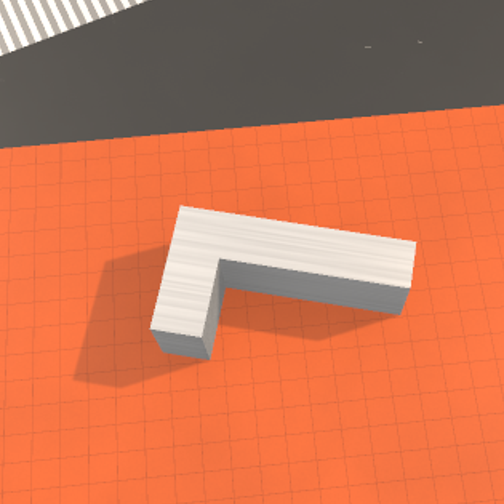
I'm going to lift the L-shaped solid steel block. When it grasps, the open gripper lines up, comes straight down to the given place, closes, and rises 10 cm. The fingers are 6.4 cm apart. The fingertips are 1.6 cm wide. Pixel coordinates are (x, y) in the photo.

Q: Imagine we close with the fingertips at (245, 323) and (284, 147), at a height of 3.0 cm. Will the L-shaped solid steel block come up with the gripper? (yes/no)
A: no
